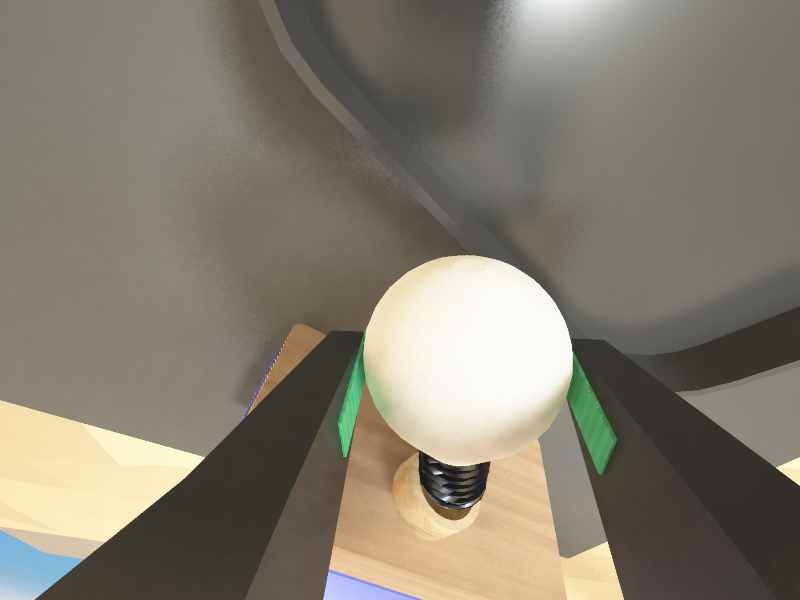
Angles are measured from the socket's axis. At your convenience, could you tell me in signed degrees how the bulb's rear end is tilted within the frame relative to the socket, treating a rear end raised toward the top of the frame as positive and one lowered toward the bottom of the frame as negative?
+27°

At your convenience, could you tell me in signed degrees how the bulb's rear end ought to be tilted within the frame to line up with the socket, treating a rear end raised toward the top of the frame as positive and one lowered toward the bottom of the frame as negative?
-27°

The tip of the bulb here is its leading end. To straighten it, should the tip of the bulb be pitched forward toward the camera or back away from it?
The tip should be pitched forward toward the camera.

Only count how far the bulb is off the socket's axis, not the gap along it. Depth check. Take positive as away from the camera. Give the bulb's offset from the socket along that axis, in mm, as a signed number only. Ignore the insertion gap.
-6.3
